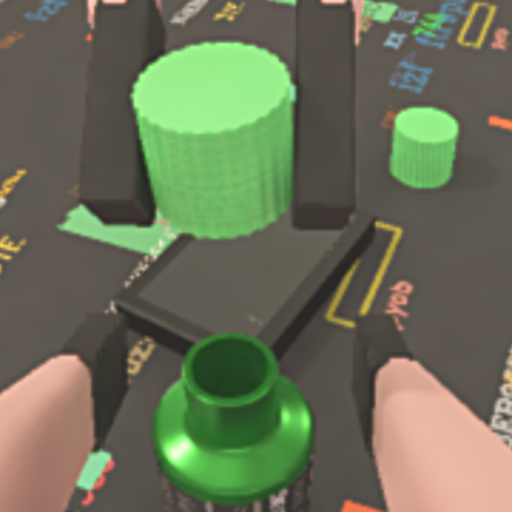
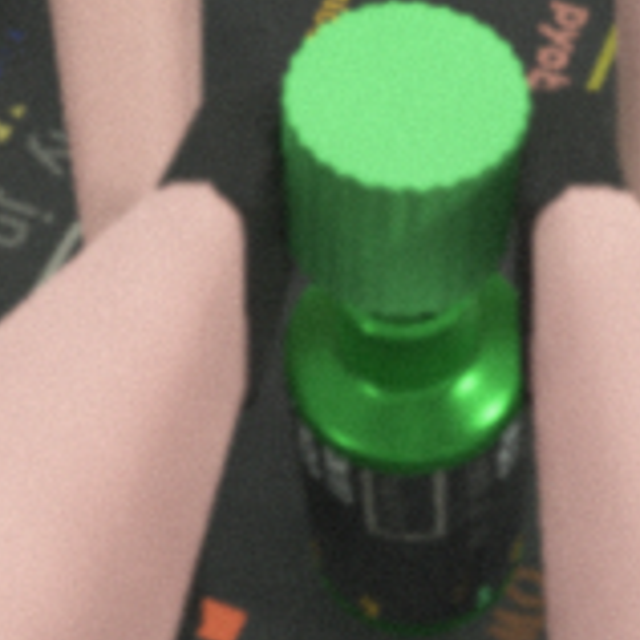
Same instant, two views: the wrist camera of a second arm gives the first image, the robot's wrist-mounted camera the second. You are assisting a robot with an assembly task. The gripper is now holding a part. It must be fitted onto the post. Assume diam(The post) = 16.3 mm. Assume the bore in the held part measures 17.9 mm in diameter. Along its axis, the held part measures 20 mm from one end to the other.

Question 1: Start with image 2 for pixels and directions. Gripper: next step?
Swing the part's back end 4° to the left and 4° nearer to the camera, pivoting on its lower end. Shift the part 11.6 mm further from the camera. Then push it straight on.
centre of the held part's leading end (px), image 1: [225, 187]
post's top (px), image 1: [229, 367]
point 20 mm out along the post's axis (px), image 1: [225, 283]
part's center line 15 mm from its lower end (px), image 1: [214, 111]
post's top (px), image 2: [404, 273]
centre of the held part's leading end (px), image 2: [398, 221]
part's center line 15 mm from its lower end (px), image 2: [404, 125]
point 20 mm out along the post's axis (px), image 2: [399, 176]
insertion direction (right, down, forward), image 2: [0.00, 0.62, 0.79]
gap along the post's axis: 29.5 mm
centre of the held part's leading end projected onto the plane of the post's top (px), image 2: [406, 364]
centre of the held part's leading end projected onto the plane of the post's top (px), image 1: [230, 317]
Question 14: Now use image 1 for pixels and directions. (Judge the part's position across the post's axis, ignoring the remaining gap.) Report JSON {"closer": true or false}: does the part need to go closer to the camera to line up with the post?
{"closer": true}
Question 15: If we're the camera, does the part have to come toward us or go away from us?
toward us
